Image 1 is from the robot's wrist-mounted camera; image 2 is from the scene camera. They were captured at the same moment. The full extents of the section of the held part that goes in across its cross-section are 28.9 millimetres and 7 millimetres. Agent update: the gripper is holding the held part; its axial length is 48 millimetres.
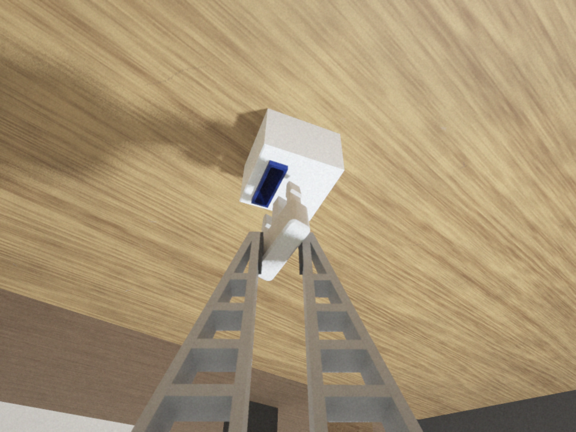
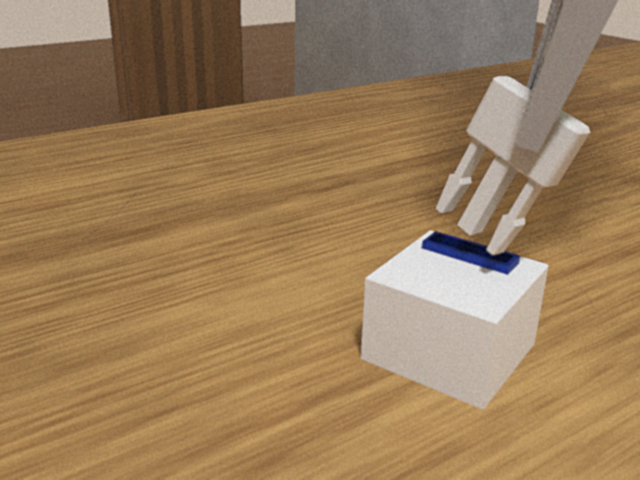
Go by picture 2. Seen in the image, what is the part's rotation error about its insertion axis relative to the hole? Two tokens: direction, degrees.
clockwise 11
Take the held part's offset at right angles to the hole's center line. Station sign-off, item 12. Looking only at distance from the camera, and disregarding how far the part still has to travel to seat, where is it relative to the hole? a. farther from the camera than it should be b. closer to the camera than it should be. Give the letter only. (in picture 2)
b
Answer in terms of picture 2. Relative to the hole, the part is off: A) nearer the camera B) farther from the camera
A
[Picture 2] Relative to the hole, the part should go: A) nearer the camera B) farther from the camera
B
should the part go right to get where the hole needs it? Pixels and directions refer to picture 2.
yes
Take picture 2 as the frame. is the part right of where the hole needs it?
no
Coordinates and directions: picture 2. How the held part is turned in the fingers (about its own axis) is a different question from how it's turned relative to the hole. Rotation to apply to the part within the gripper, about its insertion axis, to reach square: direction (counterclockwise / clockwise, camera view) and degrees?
counterclockwise, 32°
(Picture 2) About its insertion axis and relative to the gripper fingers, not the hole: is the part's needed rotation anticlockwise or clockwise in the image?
anticlockwise
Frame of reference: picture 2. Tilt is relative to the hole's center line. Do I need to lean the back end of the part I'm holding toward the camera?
No.
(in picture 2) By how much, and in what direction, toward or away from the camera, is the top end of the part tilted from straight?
2° toward the camera
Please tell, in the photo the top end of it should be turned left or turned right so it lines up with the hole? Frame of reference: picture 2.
left
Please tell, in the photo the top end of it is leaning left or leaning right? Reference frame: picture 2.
right
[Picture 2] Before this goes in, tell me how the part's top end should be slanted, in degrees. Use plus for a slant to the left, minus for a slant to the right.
+20°
